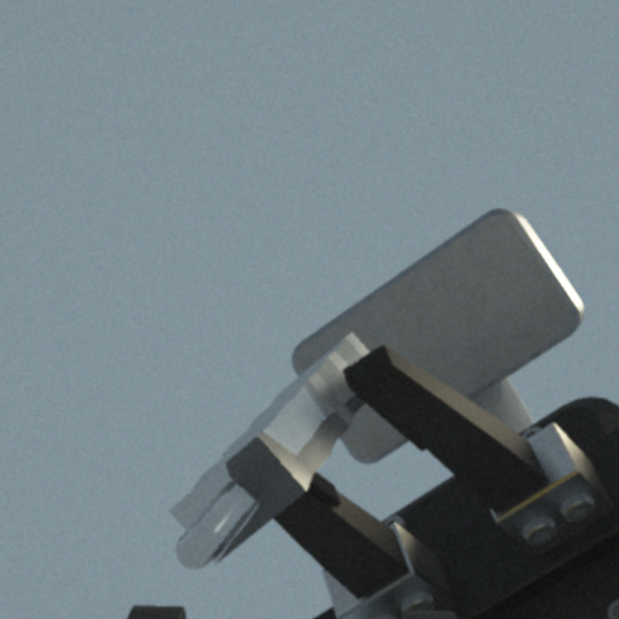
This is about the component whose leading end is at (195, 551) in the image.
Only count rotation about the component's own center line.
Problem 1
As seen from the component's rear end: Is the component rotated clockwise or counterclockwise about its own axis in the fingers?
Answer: Clockwise
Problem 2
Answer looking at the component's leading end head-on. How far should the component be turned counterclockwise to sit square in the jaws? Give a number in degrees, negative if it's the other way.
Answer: -5.8
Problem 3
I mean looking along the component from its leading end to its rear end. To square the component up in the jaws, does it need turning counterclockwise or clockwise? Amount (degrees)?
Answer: Clockwise, 5.8 deg
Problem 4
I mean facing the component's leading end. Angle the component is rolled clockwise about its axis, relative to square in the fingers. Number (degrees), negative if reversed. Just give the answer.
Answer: -5.8
